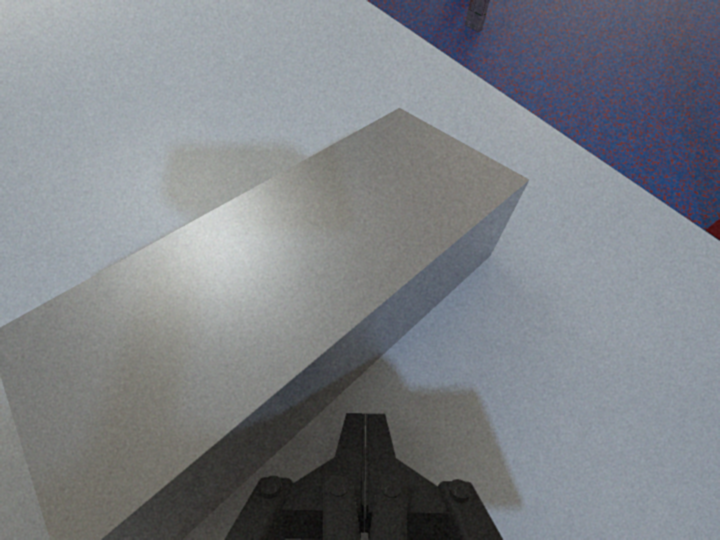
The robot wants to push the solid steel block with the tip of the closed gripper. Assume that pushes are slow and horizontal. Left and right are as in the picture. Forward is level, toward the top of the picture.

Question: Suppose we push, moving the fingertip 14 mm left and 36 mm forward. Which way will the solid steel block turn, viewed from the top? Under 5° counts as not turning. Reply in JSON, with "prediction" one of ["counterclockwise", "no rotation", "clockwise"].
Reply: {"prediction": "no rotation"}

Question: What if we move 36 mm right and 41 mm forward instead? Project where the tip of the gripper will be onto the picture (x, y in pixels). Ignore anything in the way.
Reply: (461, 305)

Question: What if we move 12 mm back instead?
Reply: (365, 473)
